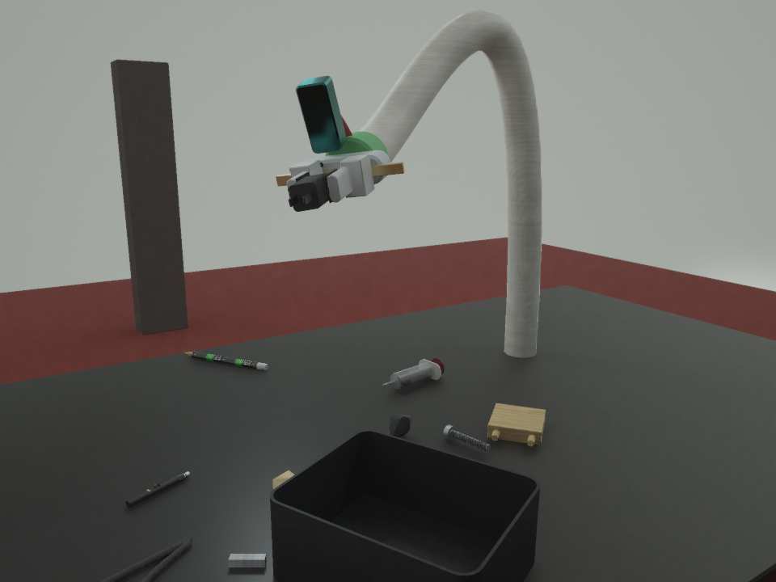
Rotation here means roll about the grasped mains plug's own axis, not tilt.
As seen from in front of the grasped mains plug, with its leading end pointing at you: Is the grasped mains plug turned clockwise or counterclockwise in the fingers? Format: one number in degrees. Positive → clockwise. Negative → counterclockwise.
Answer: -4
